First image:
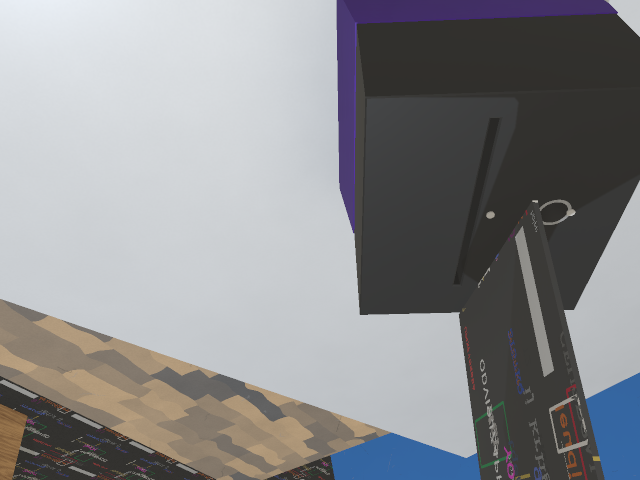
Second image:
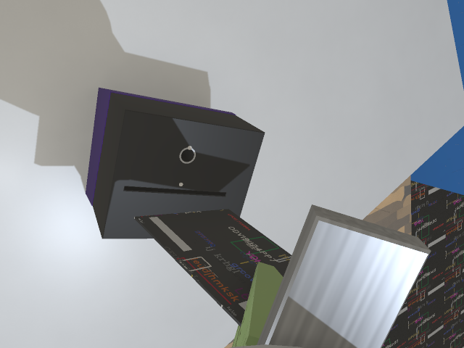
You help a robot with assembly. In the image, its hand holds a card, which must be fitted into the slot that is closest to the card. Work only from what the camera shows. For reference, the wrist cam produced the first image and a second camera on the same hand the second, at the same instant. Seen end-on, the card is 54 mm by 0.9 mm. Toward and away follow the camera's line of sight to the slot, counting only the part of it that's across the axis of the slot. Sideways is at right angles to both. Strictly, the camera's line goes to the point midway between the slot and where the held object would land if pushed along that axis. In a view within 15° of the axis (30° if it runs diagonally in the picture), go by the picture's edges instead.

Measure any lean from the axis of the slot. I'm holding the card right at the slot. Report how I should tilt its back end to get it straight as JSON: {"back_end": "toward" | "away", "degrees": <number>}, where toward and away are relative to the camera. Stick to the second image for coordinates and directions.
{"back_end": "toward", "degrees": 12}
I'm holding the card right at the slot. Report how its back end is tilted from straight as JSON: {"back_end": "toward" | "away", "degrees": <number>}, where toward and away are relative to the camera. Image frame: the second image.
{"back_end": "away", "degrees": 12}
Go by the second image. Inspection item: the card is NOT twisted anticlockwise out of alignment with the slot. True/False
True
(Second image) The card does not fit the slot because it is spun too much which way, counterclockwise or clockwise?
clockwise
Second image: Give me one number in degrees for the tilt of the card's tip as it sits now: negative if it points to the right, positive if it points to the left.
+10°
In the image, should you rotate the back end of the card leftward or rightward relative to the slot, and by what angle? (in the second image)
Leftward, 10°
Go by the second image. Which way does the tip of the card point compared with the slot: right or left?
Left
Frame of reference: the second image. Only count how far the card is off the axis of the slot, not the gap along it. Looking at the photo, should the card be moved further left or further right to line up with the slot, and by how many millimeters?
Further right, 3 mm
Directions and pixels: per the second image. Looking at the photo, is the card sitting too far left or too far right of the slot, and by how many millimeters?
Too far left, 3 mm
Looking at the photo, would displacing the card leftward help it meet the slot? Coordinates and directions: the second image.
No
